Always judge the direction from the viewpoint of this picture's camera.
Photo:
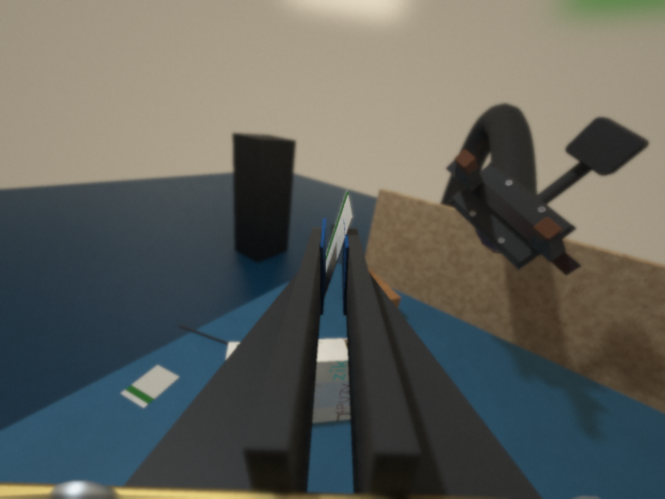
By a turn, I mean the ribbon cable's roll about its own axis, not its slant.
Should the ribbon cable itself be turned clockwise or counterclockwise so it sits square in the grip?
Counterclockwise

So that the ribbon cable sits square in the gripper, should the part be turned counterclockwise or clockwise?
Counterclockwise
